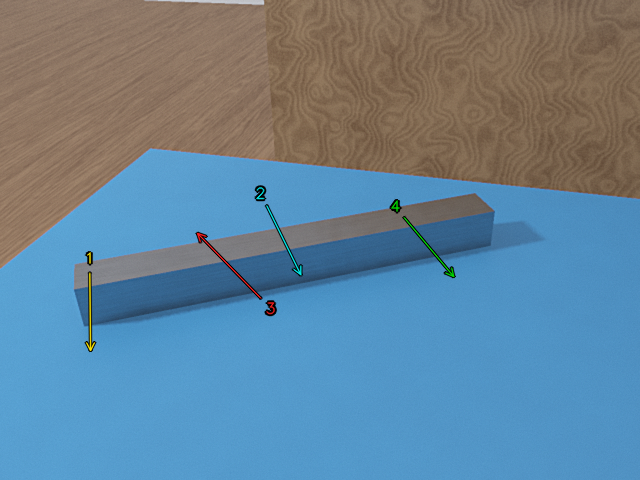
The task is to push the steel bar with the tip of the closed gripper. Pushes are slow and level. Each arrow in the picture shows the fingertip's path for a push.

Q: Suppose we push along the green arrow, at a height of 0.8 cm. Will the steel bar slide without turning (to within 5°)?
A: No.
